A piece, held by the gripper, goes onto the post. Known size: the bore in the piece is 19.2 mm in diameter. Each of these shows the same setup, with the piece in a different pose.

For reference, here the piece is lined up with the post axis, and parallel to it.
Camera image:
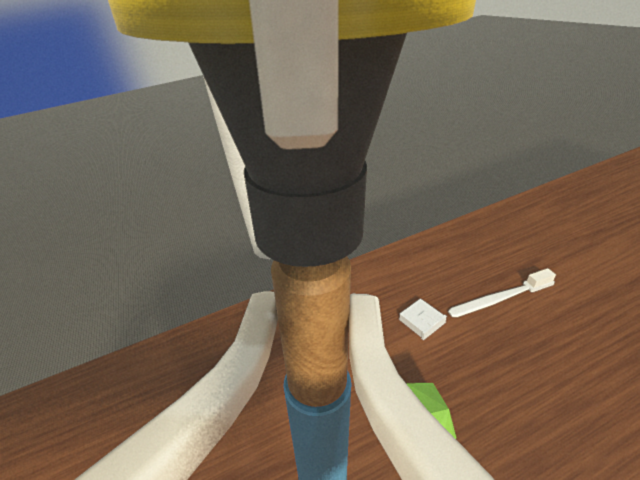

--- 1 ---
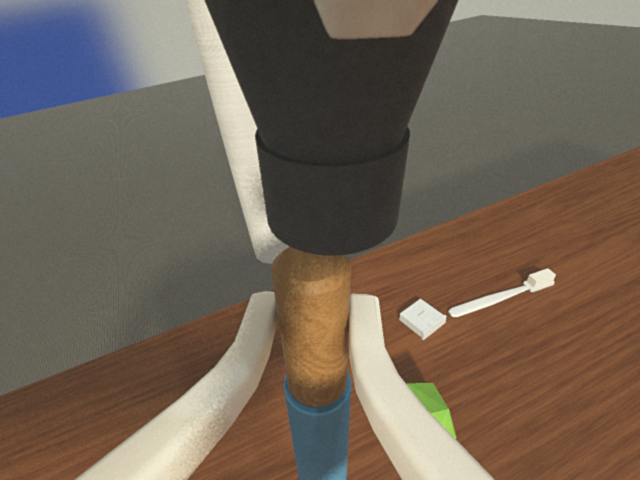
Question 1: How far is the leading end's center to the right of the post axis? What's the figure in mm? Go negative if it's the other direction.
4
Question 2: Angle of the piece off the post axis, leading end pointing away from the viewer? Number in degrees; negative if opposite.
2
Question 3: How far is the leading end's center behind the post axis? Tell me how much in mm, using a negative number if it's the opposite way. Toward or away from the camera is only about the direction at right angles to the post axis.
-8

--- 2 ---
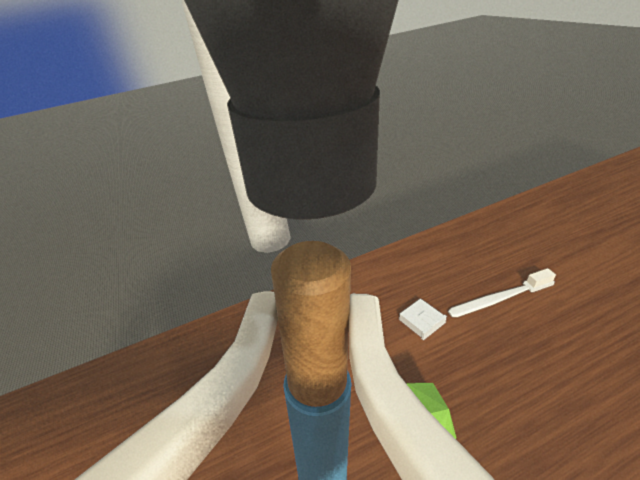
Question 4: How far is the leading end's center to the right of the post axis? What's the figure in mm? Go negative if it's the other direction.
1
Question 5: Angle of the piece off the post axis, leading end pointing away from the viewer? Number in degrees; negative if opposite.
0
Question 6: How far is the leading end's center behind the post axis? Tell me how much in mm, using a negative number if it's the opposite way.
-5

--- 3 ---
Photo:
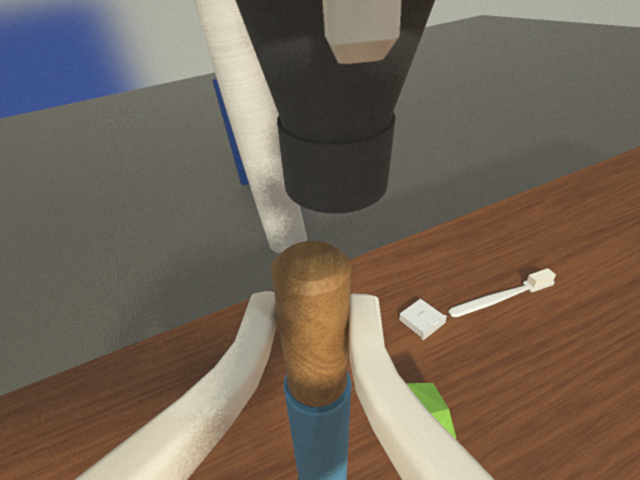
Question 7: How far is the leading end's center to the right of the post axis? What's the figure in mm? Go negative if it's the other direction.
6
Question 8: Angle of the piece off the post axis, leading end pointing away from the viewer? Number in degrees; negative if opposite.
5
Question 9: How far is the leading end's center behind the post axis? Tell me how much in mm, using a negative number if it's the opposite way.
10

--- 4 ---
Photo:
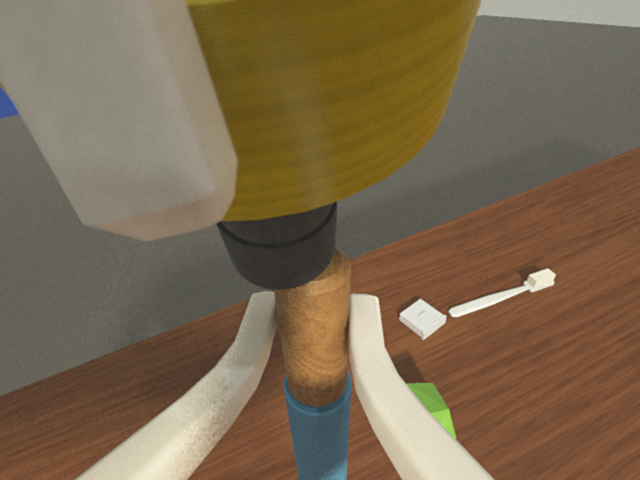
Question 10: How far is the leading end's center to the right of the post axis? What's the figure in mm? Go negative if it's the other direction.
-6
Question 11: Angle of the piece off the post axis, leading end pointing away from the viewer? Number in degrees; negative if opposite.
18

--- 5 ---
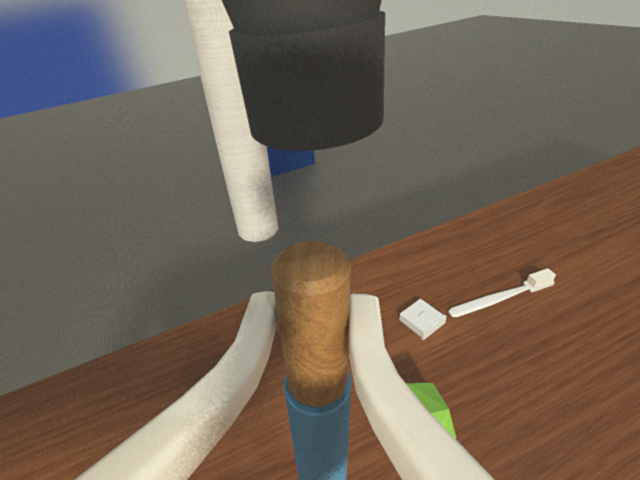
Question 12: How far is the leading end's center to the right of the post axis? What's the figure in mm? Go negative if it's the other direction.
2
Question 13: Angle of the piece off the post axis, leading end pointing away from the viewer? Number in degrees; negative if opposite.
0
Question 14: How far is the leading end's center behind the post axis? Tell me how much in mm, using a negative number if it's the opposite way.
0

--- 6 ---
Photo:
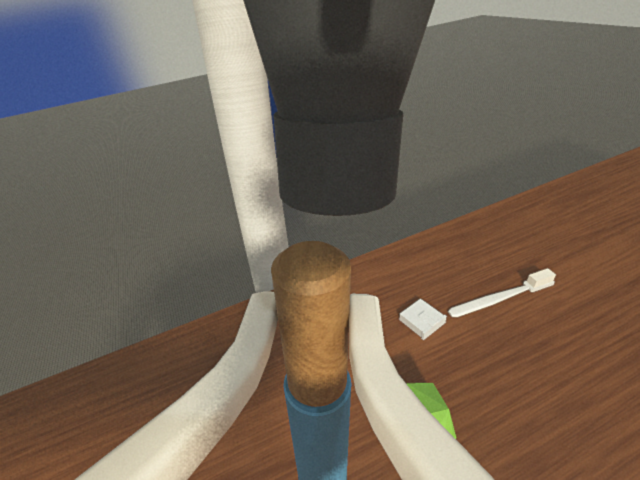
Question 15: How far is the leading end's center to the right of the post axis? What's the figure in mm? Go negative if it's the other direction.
6
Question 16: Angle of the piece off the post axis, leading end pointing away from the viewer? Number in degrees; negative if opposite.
-9
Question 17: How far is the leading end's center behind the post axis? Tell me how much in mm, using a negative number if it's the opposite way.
1
